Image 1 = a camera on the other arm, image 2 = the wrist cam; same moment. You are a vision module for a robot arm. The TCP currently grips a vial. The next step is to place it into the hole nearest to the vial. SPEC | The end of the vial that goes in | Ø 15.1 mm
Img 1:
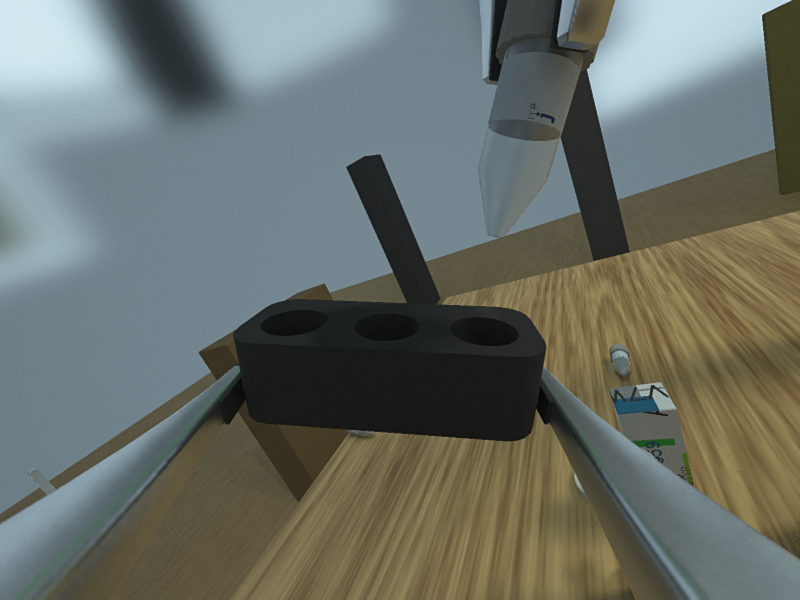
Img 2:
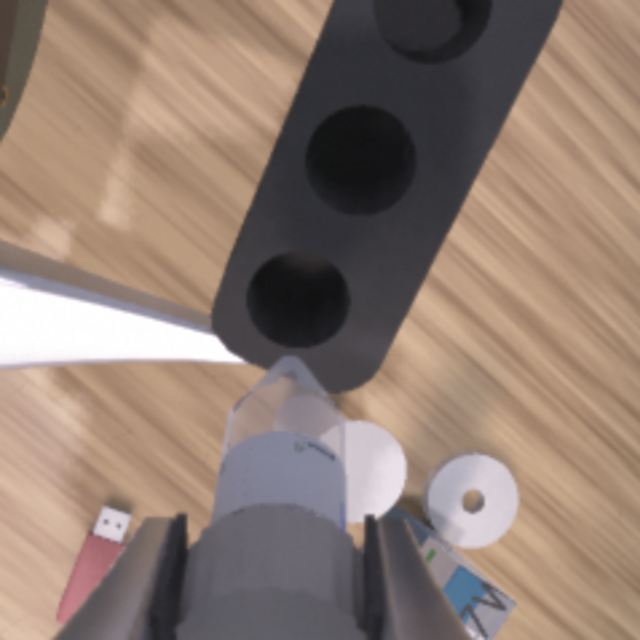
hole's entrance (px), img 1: [483, 330]
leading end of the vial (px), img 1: [495, 236]
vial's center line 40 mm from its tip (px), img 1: [549, 34]
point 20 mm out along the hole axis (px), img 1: [491, 253]
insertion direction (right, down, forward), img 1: [-0.01, 0.94, 0.34]
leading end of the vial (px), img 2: [290, 366]
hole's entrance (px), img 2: [298, 301]
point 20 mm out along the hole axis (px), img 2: [293, 351]
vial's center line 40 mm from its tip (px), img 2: [274, 600]
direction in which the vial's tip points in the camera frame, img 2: [0.00, -0.58, 0.82]
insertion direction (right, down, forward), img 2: [0.00, -0.41, 0.91]
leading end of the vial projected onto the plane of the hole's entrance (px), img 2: [296, 303]
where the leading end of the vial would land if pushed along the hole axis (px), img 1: [486, 330]

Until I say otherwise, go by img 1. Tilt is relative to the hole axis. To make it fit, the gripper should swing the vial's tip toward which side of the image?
Right

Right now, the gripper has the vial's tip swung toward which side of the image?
Left

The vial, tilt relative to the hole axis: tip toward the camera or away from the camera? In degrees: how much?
toward, 6°

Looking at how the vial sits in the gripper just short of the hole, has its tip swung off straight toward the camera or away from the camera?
Its tip has swung 6° toward the camera.

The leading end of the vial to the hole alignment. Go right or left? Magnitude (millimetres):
left, 0.6 mm
